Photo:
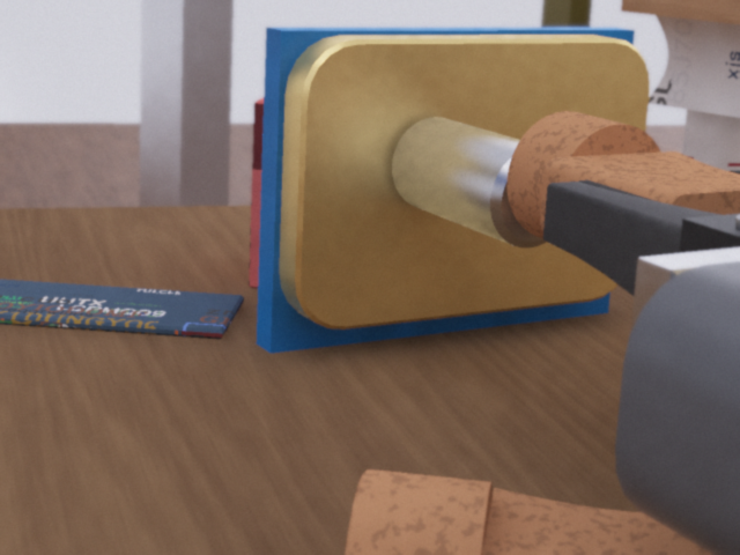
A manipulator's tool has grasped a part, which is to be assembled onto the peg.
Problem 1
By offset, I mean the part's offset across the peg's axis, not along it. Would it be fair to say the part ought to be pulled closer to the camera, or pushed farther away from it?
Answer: pulled
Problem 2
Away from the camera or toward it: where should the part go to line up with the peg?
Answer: Toward it
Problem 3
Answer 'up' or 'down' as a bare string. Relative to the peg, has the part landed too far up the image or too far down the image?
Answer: up
